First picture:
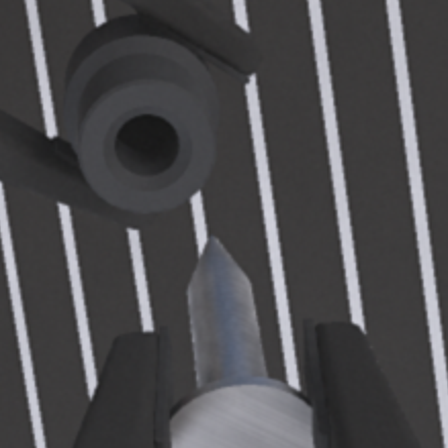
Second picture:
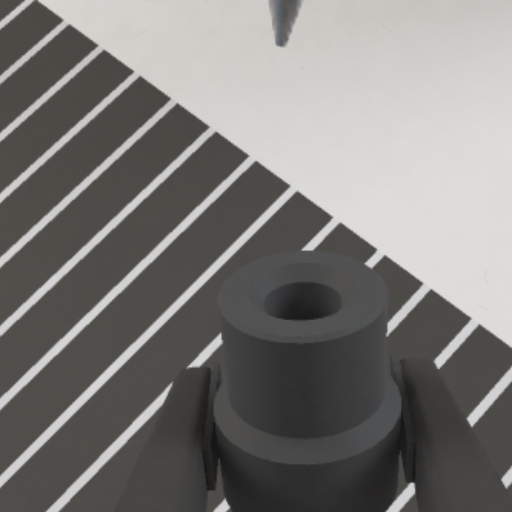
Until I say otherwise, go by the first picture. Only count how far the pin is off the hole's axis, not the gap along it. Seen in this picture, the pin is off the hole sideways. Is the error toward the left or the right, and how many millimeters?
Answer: Toward the right, 4.4 mm
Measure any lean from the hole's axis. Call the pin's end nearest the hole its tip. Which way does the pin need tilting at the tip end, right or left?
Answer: Left
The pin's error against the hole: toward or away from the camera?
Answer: Away
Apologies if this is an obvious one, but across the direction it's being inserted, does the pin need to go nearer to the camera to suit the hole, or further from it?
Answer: nearer
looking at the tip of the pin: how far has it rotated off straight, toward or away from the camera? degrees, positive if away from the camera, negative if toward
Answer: -9°
